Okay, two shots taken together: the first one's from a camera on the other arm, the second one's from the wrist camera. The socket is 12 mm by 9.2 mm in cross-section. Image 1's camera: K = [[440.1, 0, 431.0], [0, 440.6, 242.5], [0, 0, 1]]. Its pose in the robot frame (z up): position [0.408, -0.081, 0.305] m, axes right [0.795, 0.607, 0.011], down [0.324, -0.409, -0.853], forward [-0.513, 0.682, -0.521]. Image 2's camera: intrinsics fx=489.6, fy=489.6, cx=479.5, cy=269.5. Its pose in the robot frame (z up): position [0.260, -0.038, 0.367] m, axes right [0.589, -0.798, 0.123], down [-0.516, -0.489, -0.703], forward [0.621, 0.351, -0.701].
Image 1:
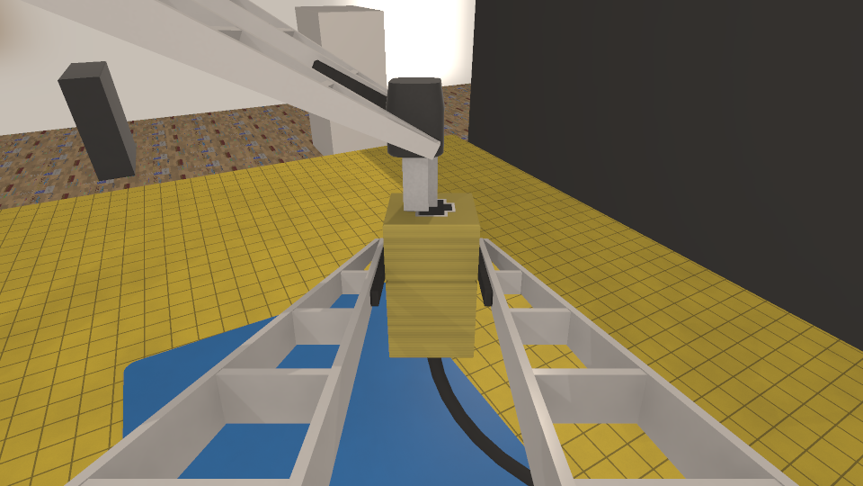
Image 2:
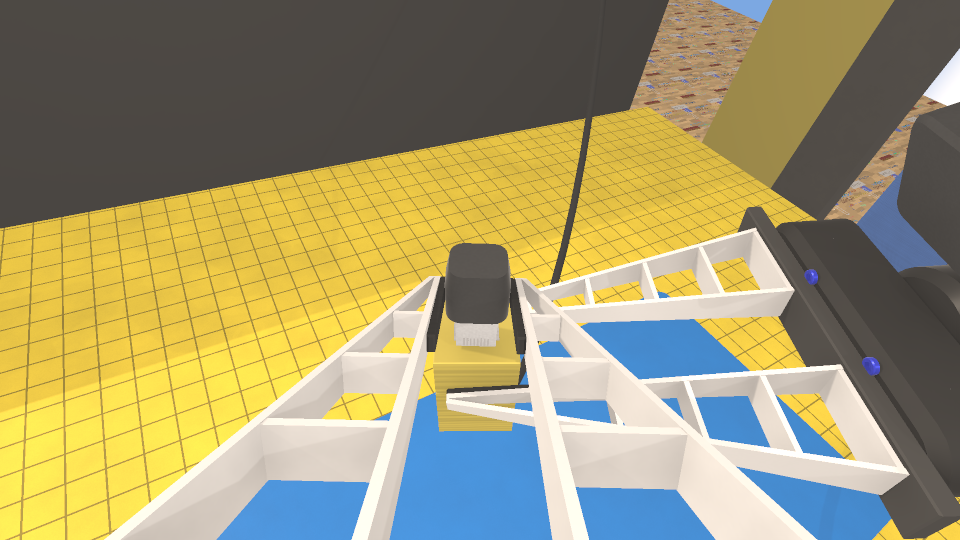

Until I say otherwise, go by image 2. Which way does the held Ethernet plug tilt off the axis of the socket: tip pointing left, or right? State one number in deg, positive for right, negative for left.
-1
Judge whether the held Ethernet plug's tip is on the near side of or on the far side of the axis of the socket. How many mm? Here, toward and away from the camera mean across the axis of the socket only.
near side, 3.9 mm
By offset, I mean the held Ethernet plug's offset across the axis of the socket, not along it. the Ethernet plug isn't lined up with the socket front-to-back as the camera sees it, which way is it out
forward, toward the camera
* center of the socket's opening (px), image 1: [431, 207]
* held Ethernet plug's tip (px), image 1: [417, 203]
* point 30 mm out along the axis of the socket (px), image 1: [431, 93]
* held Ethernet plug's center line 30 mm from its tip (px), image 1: [415, 89]
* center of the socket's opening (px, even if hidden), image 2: [476, 328]
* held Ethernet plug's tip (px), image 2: [476, 337]
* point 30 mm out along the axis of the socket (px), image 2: [477, 258]
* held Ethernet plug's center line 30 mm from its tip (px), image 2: [478, 266]
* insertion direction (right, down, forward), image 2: [-0.02, 0.70, 0.72]
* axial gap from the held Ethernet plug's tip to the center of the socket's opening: 0.9 mm
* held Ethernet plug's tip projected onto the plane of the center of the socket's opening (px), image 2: [476, 339]
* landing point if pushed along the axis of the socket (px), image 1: [417, 207]
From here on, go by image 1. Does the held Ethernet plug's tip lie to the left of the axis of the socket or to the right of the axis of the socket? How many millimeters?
left, 3.9 mm
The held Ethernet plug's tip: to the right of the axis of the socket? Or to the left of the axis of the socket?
left
